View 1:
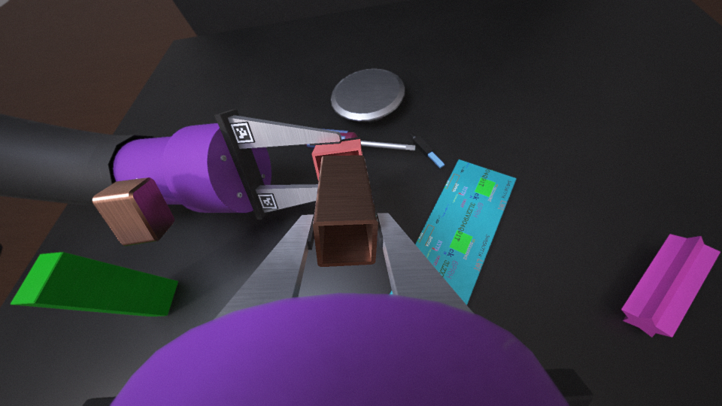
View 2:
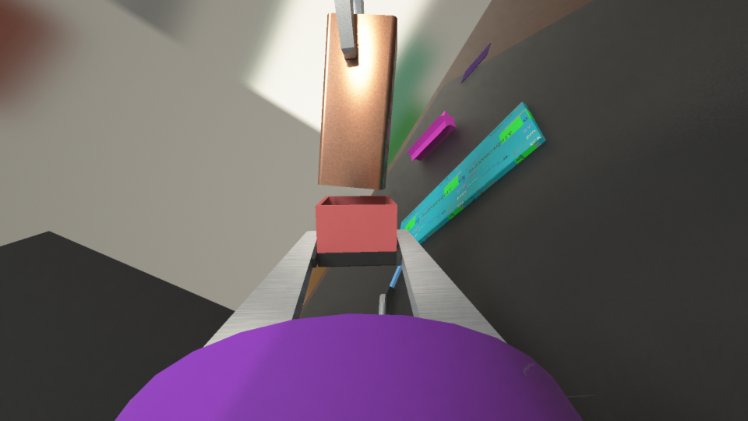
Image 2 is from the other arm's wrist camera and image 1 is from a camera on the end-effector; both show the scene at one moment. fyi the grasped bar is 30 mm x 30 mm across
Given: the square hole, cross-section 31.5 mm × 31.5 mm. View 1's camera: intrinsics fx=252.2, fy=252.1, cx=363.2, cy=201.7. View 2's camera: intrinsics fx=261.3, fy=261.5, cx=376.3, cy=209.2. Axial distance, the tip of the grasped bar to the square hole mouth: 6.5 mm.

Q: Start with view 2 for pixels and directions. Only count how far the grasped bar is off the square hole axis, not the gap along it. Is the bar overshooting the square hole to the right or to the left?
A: left
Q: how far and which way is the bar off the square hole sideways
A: 1.1 mm left
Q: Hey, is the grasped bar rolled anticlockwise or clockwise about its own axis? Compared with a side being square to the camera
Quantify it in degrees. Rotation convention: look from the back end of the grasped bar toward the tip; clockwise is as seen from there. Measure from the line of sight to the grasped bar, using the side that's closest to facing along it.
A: Clockwise, 9.2 deg
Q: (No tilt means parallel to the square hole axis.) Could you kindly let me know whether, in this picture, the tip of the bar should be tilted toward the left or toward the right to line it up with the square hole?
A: The tip should be tilted toward the right.
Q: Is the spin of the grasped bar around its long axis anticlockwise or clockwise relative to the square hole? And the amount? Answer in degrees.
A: Clockwise, 8.3 deg
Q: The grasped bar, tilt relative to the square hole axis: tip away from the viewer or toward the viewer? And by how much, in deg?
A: Toward, 2.8 deg
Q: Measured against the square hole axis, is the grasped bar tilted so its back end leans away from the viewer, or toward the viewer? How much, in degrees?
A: Away, 2.8 deg
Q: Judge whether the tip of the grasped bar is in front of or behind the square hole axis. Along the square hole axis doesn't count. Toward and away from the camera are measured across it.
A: Behind
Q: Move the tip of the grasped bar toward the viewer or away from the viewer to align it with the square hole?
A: Toward
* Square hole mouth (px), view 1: (340, 173)
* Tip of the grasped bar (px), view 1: (343, 174)
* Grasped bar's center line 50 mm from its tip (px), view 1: (345, 217)
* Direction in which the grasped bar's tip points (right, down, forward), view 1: [-0.08, -0.56, 0.82]
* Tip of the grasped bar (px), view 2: (354, 186)
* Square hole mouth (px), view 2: (357, 200)
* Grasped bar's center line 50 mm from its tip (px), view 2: (362, 82)
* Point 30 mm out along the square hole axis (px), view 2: (356, 137)
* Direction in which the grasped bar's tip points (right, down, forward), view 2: [-0.08, 0.99, 0.11]
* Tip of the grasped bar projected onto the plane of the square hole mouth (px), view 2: (354, 199)
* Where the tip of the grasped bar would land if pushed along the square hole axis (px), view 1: (343, 171)
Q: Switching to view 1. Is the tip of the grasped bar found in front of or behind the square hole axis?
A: In front
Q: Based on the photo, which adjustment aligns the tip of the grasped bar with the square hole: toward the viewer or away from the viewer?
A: Away
